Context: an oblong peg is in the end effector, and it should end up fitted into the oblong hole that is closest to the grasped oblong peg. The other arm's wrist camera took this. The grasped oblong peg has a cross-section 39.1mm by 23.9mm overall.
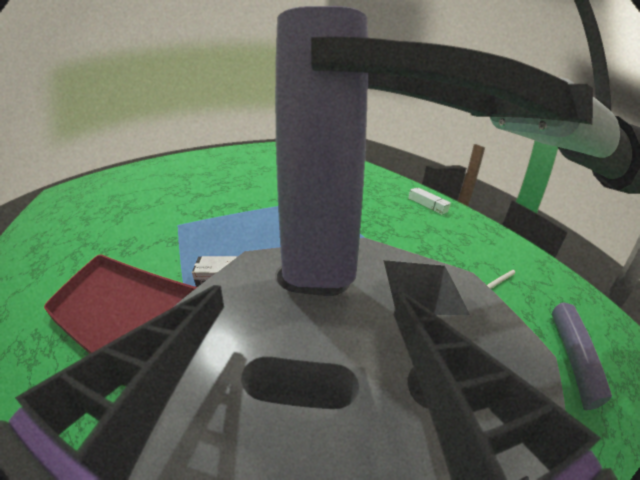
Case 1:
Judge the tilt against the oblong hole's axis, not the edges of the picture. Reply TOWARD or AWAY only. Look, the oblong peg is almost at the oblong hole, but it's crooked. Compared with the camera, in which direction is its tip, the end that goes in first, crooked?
TOWARD
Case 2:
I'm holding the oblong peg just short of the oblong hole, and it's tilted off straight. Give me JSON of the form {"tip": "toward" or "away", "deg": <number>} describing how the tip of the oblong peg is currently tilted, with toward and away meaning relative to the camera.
{"tip": "toward", "deg": 6}
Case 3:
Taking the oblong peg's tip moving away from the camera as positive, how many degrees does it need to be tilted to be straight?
6°
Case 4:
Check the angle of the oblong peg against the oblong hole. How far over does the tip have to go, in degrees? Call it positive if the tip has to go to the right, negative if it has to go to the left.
-5°
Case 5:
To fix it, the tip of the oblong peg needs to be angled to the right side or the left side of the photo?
It needs to be angled to the left side.
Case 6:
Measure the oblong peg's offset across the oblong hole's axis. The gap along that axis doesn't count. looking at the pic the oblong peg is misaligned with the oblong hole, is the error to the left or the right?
to the right
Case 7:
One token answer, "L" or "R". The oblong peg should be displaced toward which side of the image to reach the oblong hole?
L
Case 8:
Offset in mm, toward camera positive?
8 mm
